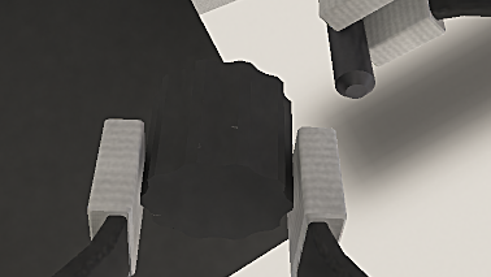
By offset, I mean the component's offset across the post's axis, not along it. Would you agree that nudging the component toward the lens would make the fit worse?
Yes
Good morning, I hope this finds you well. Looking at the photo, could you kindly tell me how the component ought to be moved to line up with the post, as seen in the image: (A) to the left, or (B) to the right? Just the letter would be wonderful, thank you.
B
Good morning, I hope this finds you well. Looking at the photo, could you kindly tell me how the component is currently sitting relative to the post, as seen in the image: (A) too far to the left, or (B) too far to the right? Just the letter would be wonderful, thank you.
A
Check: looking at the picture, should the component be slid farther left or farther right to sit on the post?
Farther right
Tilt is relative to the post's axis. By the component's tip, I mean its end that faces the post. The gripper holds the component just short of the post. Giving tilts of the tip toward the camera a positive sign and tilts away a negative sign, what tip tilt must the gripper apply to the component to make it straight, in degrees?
-4°
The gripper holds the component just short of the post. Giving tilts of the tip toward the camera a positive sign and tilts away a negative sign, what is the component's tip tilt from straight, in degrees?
+4°
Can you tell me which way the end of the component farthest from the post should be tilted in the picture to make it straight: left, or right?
Right
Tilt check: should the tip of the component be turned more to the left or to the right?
left
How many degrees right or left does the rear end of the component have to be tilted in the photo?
2° right.
